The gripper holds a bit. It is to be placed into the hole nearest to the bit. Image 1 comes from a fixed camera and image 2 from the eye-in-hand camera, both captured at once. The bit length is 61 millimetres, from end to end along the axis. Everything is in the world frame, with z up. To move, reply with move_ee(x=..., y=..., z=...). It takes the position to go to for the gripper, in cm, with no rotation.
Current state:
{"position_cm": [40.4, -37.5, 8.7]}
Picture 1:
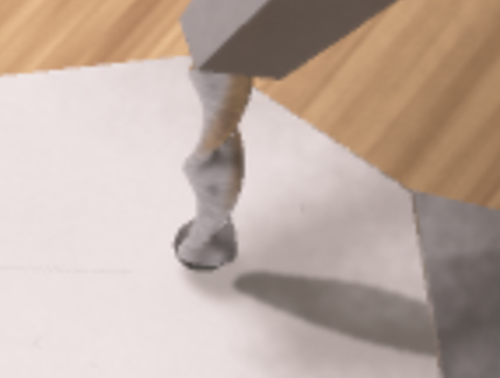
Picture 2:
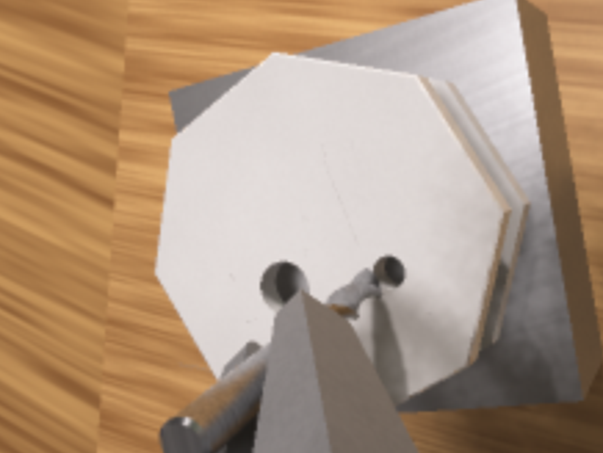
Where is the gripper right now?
[40.4, -37.5, 8.7]
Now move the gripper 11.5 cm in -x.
move_ee(x=28.9, y=-37.5, z=8.7)
